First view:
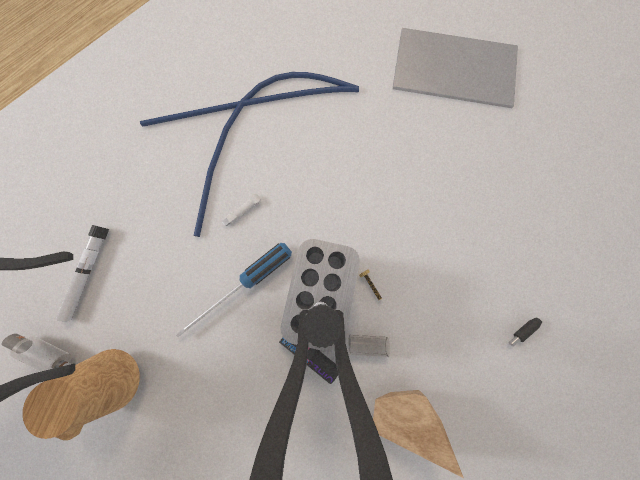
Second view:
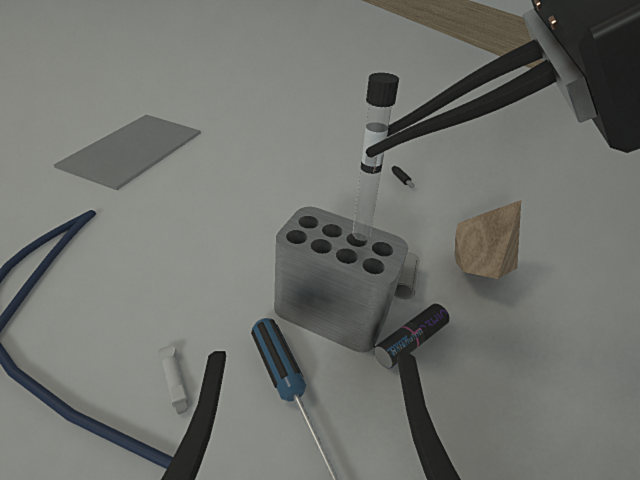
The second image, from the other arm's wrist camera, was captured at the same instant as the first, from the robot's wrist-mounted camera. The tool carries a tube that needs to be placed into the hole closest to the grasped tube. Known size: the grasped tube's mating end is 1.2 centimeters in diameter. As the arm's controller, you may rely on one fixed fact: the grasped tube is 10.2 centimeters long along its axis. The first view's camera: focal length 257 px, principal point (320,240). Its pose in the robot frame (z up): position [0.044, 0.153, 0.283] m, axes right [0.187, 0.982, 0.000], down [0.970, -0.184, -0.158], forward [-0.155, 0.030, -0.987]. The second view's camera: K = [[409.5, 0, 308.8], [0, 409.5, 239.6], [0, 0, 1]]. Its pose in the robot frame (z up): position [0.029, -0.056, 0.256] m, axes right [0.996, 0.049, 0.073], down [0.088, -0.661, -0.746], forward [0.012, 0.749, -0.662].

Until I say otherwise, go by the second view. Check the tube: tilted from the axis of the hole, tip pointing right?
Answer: yes
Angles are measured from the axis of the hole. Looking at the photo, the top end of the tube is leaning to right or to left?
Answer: left
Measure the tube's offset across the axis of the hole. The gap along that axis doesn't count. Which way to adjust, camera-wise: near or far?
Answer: Far.
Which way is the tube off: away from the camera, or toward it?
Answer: toward
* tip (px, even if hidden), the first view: (320,309)
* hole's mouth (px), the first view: (327,305)
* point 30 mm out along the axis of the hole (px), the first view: (328,309)
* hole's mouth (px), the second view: (357,239)
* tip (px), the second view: (361,235)
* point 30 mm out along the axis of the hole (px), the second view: (364,204)
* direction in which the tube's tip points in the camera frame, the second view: [-0.03, 0.76, 0.65]
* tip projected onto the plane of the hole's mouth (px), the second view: (359,245)
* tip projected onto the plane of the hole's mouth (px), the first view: (320,308)
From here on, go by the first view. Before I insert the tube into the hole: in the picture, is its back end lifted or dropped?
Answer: Lifted
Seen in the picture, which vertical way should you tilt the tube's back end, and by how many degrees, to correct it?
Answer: Down, 3°
